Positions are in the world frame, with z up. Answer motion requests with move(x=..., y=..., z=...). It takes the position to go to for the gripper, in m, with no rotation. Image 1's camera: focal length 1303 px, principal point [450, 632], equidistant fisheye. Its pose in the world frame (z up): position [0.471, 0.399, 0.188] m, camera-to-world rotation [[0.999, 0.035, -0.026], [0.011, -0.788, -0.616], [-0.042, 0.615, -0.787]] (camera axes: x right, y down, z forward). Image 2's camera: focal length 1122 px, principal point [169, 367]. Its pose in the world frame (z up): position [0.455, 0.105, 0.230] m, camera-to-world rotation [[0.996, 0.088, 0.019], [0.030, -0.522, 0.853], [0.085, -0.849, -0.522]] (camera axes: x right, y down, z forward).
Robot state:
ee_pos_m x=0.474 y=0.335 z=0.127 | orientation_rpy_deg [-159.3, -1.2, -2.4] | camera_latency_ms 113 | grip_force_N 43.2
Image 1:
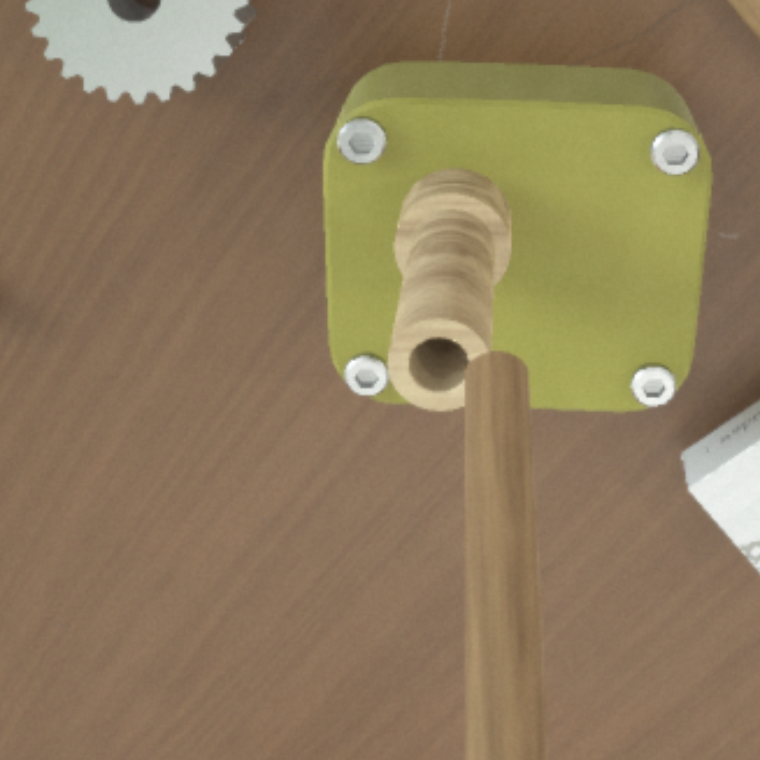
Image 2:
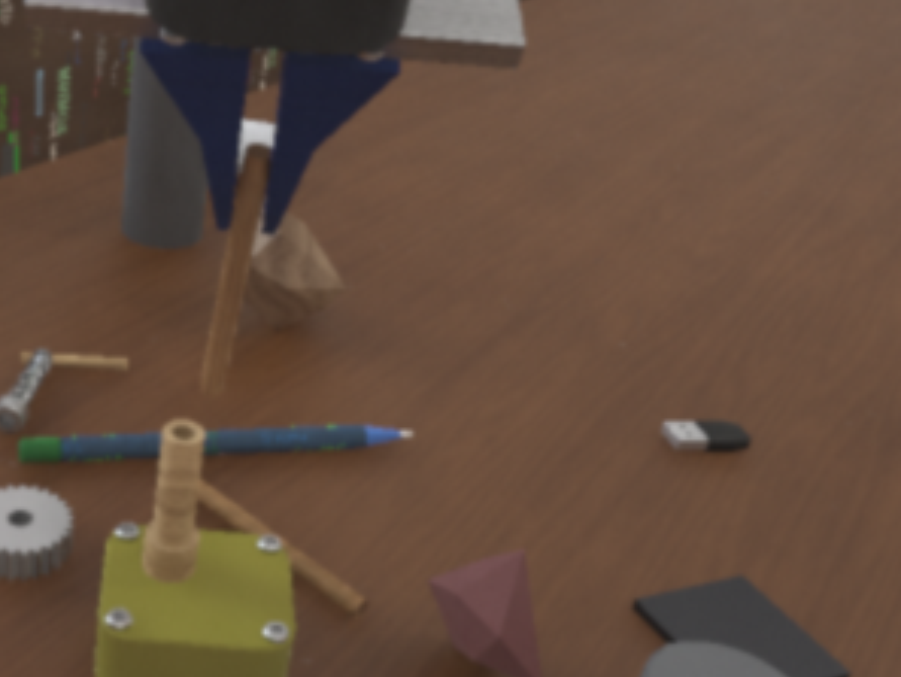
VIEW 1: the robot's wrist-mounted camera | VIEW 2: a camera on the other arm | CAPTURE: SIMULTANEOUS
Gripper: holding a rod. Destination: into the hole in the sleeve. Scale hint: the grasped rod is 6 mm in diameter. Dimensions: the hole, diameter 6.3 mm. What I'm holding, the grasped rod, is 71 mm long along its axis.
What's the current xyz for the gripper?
x=0.474 y=0.335 z=0.127
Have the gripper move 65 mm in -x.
move(x=0.409, y=0.335, z=0.127)
